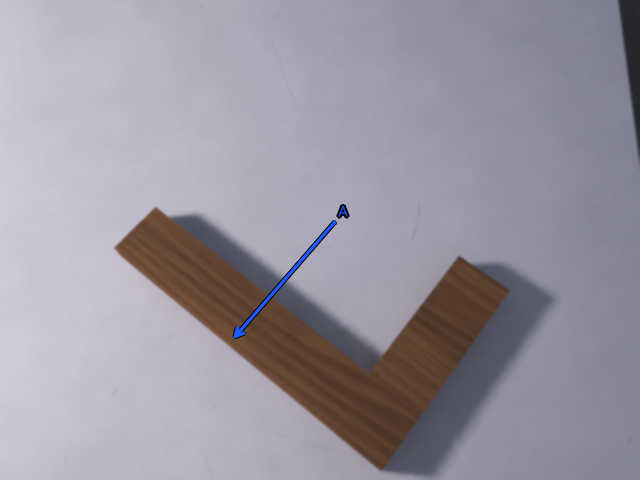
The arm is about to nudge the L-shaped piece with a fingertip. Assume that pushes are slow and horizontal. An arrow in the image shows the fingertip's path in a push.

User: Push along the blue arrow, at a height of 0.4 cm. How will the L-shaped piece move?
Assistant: It slides, and turns counterclockwise by about 20° (seen from above).
